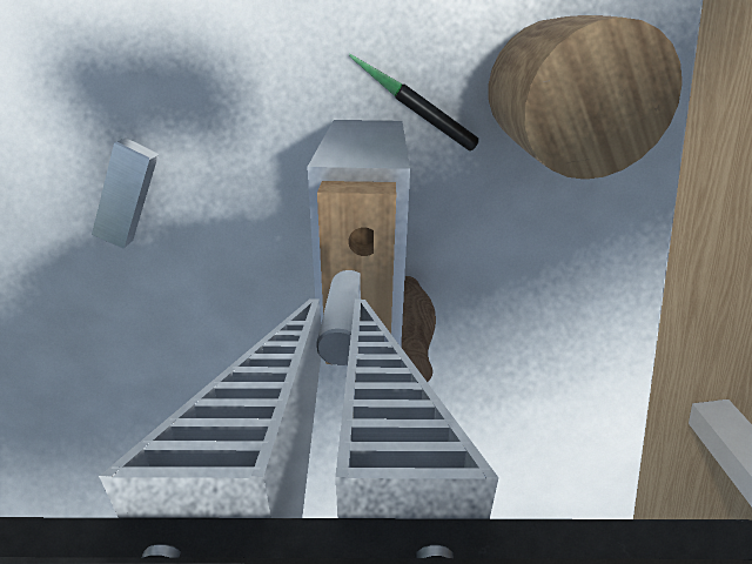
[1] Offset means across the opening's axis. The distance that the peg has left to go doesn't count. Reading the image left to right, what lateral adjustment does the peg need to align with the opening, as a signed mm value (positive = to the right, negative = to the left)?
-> +3.0 mm

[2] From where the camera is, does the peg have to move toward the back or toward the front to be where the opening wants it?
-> back

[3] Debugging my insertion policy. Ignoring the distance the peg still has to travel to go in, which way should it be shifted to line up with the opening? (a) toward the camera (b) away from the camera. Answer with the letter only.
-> b
